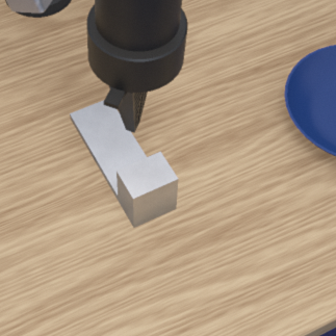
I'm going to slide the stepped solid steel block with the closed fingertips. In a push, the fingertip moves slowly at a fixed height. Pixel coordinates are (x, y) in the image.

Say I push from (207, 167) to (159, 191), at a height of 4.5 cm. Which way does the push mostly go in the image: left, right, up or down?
left

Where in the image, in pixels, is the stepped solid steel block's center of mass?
(134, 174)

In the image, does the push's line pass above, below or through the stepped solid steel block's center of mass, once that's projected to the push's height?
Below it

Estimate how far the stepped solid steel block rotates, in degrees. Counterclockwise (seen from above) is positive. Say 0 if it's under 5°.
-20
